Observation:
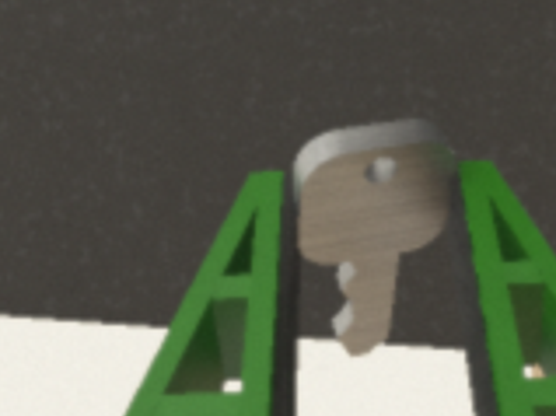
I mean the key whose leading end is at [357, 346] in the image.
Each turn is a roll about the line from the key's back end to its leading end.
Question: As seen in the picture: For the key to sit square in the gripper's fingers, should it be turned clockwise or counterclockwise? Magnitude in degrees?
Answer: 13 degrees clockwise
